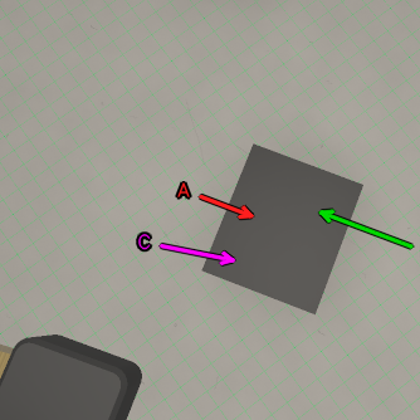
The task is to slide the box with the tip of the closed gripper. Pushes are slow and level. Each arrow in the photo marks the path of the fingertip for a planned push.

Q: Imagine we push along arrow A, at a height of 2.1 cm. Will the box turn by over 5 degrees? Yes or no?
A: No
